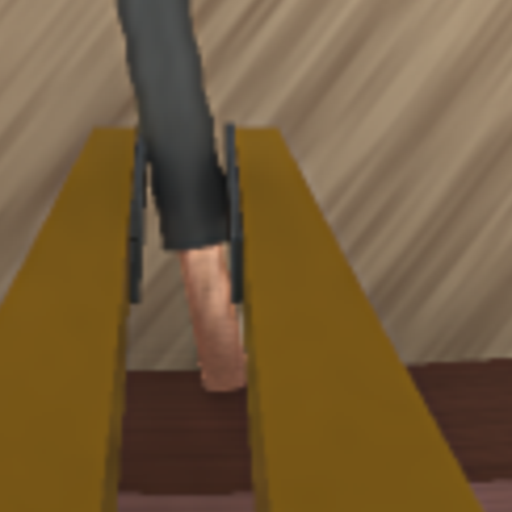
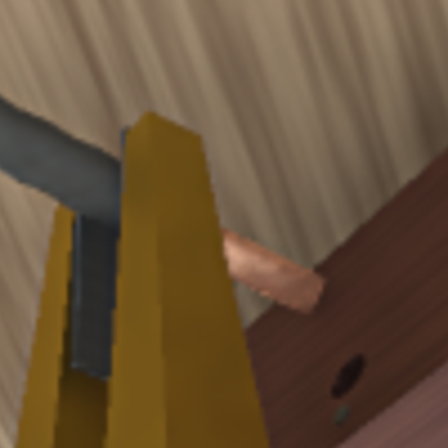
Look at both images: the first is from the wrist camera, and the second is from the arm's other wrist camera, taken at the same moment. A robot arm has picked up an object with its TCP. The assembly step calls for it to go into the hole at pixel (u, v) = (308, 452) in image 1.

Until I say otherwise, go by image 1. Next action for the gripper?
Tilt the object's back end 11° to the right and 3° toward the viewer, pivoting on its tip. Shift the object 7 mm to the right and 16 mm toward the viewer. Then push it straight in.

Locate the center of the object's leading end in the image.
[227, 384]

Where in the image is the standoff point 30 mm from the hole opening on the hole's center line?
[311, 134]

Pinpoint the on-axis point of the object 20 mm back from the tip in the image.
[190, 196]

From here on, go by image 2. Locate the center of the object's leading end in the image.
[314, 295]

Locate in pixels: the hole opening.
[348, 376]

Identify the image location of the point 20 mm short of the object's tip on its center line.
[147, 211]

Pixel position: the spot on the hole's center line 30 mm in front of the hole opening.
[91, 213]

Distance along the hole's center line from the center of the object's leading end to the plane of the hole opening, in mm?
1 mm

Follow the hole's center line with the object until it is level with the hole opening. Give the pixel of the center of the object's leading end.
[322, 301]

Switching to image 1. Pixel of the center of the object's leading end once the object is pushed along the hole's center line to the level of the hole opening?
[227, 394]

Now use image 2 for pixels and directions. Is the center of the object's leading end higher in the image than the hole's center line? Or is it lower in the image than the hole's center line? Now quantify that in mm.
Higher, 5 mm

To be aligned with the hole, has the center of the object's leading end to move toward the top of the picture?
No

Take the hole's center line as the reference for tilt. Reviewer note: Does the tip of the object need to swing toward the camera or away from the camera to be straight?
The tip needs to swing 9° away from the camera.

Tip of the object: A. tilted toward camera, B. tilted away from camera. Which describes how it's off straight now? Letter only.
A
